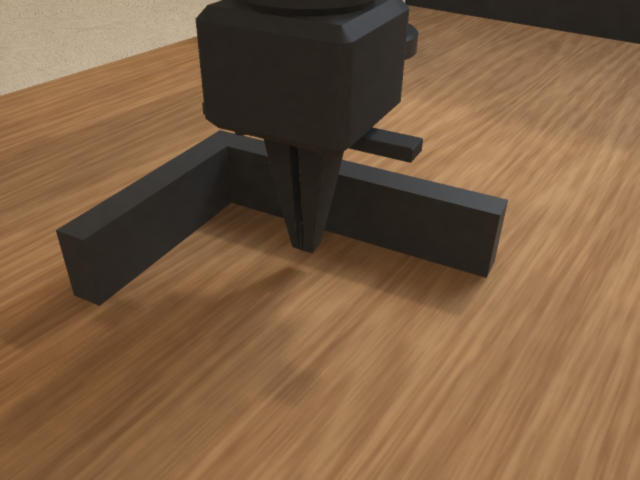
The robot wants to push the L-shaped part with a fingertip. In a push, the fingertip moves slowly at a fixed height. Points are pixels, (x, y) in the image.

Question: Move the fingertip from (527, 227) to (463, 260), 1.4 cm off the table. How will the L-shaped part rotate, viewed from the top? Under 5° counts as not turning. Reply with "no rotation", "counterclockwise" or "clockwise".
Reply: clockwise
